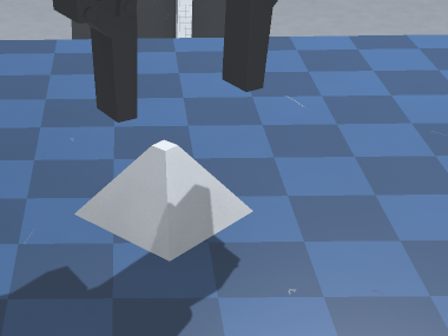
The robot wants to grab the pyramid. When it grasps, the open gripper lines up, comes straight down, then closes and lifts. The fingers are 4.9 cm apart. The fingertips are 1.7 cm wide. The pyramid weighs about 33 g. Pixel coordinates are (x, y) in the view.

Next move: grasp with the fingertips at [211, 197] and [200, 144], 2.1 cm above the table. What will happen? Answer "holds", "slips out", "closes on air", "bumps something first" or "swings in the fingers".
slips out
